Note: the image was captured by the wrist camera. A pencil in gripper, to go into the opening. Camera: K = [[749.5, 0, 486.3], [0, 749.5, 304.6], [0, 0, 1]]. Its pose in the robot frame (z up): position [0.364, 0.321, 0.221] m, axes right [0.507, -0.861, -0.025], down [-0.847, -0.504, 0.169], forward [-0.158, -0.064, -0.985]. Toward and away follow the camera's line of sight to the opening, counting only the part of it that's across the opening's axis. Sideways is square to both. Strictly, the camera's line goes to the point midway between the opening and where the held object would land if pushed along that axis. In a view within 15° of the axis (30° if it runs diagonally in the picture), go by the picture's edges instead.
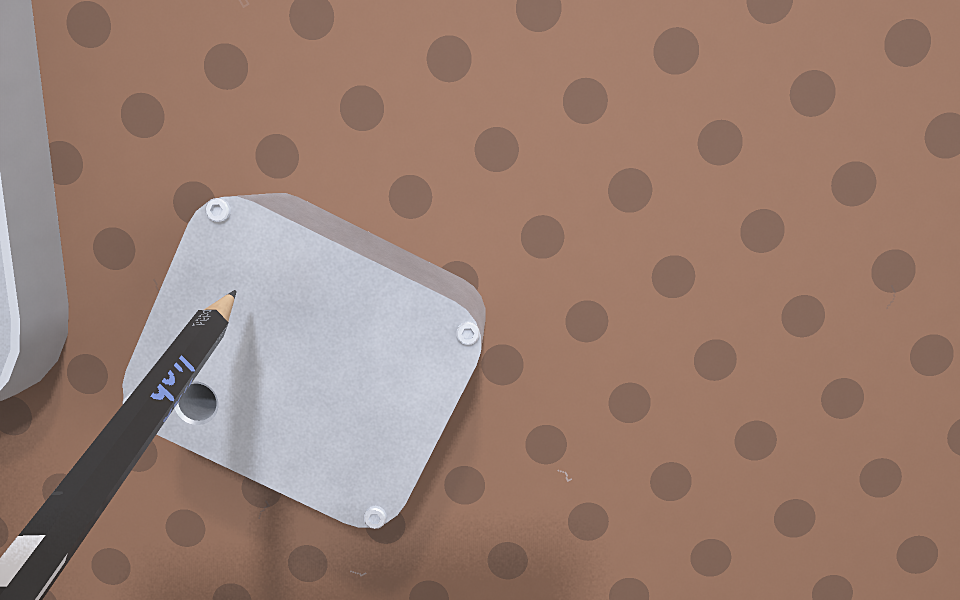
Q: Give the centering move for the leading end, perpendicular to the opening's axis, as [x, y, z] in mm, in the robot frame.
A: [-35.0, -1.2, 0.0]

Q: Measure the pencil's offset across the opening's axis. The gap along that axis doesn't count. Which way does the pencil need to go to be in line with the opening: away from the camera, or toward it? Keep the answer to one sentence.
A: It needs to go away from the camera.

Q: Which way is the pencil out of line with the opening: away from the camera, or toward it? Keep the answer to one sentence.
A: It is out of line toward the camera.

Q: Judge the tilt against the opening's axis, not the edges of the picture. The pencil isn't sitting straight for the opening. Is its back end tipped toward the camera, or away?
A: Away

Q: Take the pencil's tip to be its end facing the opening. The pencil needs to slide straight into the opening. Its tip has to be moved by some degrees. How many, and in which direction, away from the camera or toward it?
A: 10 degrees, away from the camera.

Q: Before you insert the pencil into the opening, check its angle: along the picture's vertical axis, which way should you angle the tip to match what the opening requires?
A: Down

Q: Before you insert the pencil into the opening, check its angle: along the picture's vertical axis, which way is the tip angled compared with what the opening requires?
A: Up

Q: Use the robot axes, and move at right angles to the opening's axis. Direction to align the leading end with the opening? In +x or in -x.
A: -x

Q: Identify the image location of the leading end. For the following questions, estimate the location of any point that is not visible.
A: x=234, y=291

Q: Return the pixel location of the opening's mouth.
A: x=195, y=403

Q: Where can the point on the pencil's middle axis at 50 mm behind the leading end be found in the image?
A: x=136, y=424

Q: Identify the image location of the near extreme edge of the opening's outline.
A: x=211, y=393

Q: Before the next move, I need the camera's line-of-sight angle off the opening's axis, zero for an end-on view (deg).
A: 28°

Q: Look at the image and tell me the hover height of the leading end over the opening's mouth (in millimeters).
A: 13.9 mm

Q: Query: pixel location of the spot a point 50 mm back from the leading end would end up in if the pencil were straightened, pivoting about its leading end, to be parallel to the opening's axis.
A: x=124, y=338
